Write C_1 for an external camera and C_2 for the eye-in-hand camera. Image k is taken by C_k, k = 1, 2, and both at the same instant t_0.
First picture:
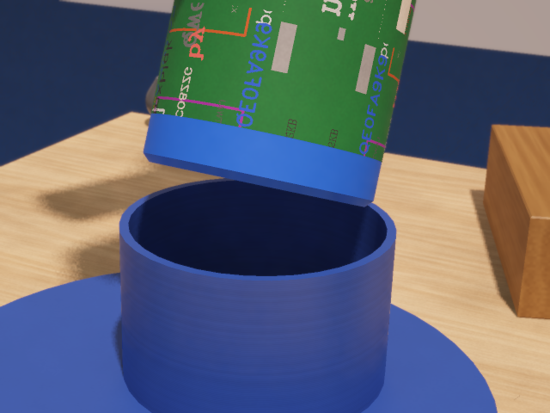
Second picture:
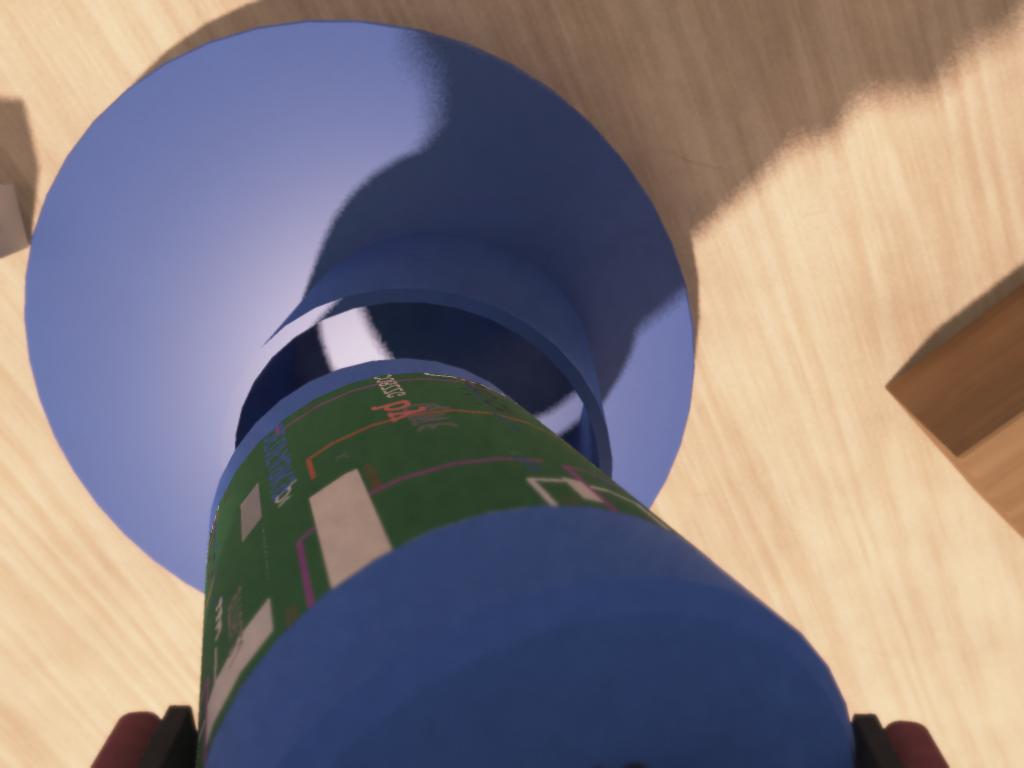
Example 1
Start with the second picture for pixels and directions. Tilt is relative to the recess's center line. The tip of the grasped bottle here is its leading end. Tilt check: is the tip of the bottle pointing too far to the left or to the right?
left
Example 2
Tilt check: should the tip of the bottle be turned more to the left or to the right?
right
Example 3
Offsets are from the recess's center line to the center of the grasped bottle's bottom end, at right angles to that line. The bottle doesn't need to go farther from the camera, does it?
No, it doesn't.
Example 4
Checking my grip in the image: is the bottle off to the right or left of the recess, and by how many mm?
Left, 2.1 mm
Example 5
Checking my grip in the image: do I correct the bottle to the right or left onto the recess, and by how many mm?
Right, 2.1 mm
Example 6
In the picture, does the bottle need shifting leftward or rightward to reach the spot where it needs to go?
It needs shifting rightward.
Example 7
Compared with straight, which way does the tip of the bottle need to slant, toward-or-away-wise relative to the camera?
Toward the camera
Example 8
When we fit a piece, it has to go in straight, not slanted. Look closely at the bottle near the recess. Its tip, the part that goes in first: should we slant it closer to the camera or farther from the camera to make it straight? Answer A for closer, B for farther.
A
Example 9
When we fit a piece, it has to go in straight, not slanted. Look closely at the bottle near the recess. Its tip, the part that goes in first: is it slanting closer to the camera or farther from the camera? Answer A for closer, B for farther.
B
